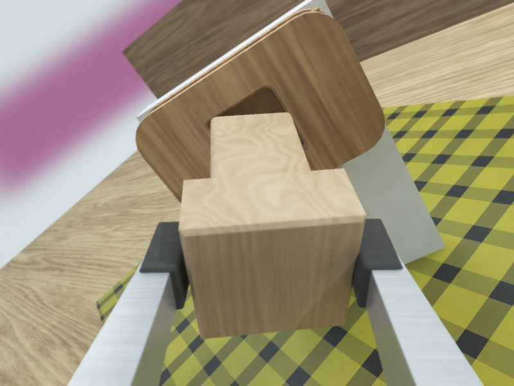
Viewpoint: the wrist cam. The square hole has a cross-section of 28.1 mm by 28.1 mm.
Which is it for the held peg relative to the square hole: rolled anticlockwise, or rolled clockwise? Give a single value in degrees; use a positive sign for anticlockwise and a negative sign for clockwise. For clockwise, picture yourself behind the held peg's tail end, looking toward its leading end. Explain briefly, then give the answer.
Across its leading end, its midline runs from (215, 151) to (289, 146)
Matched to the square hole, that would run from (221, 167) to (284, 130)
So it's rolled about 30° clockwise
=> -30
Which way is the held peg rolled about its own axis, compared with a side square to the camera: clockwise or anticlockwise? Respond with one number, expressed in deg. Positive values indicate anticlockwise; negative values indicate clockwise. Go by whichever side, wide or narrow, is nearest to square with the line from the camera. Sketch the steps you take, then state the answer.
Across its leading end, its midline runs from (215, 151) to (289, 146)
Square to the camera, that would run from (215, 155) to (288, 143)
So it's rolled about 6° clockwise
=> -6
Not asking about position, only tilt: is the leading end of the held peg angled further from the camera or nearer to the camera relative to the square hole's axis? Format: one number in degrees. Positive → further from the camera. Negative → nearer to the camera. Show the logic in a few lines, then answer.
If it were straight, the held peg would be seen about 23° from end-on
It's seen about 31° from end-on
Its tail end leans 31 - 23 = 8° further from the camera, so its leading end points nearer to the camera
=> -8
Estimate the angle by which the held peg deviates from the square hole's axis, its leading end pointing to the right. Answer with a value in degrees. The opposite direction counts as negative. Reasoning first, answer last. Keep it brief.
Leading end at (252, 149)
50 mm back along its center line: (268, 251)
If it were straight, that would be at (242, 228)
The difference has a component of 28.3 px to the right
At about 4.02 px/mm, that's 28.3 / 4.02 = 7.0 mm
Its tail end leans asin(7.0 / 50) = 8° that way, so its leading end points to the left
=> -8
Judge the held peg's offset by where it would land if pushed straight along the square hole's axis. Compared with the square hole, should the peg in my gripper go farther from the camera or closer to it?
It should go closer to the camera.
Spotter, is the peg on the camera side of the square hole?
No
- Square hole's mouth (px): (256, 137)
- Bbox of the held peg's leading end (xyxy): [211, 112, 290, 181]
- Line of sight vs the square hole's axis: 21°
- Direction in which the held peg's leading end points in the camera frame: [-0.09, -0.61, 0.79]
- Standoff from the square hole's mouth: 9.5 mm
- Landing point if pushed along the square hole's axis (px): (253, 139)
